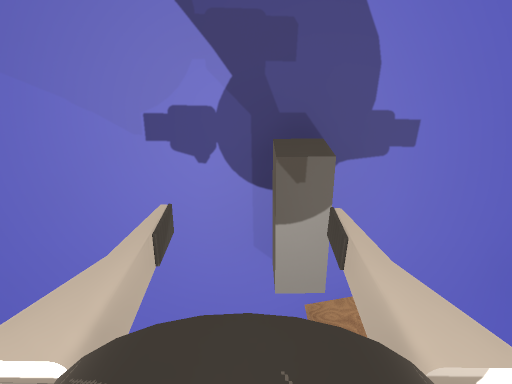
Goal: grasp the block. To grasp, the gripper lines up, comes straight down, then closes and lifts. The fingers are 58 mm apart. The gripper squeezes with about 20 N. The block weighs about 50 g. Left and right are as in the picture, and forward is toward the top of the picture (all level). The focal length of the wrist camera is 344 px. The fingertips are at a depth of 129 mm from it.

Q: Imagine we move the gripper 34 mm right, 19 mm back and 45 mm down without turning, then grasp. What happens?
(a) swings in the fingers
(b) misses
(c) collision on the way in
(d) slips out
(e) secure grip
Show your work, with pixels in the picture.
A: Open fingertips: (261, 210) and (373, 213)
Their height above the table: 11 mm
Way in: clear.
The fingers overlap it by 19 mm from their tips.
Width at the pads: 24 mm
Once gripped, the pads press on it head-on.
Weight: about 50 g
Center of mass: (299, 216), 1 mm horizontally from the middle of where it's gripped
The pads can hold that.
Answer: e

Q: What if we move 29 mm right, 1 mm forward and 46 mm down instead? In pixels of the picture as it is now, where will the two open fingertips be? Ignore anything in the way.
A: (252, 171) and (369, 174)

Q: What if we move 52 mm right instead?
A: (311, 217) and (466, 220)

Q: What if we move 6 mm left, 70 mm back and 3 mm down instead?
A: (175, 348) and (300, 350)

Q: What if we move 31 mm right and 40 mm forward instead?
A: (256, 108) and (432, 112)

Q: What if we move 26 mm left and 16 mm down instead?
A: (119, 200) and (259, 202)

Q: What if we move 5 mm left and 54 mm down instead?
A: (187, 168) and (299, 171)
